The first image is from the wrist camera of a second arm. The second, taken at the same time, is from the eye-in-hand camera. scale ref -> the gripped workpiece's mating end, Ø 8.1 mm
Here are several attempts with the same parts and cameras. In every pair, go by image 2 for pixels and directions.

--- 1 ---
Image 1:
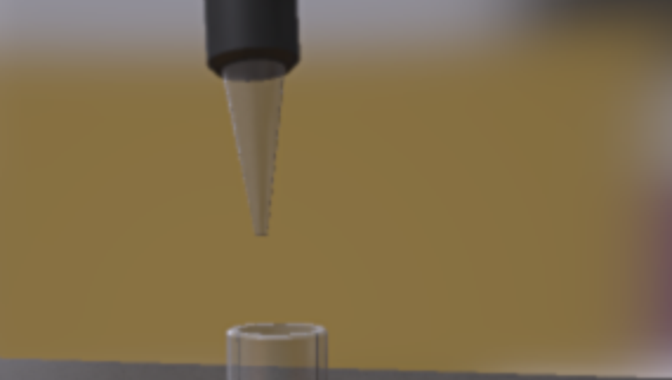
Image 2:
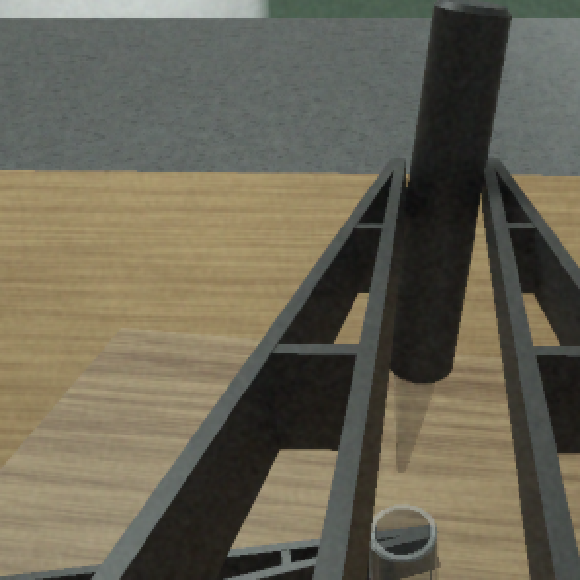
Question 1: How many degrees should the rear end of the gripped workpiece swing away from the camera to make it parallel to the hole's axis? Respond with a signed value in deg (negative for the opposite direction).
-4
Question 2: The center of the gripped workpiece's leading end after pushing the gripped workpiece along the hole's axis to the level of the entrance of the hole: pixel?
(402, 521)
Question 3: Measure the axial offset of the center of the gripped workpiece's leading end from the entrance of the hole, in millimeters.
12.1 mm

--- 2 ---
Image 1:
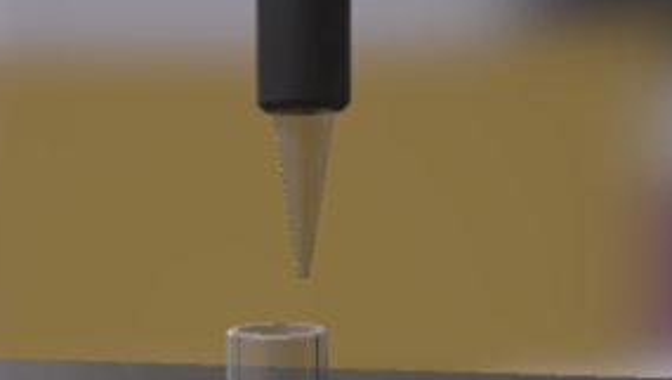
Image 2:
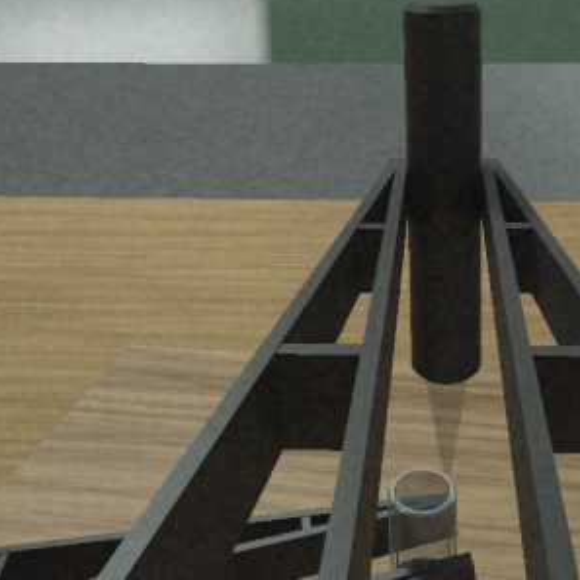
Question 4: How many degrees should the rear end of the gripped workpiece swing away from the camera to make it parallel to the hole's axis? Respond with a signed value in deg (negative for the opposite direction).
0
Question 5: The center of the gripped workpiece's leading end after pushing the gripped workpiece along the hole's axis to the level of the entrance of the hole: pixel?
(447, 499)
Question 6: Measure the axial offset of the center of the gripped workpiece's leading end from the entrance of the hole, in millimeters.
6.5 mm
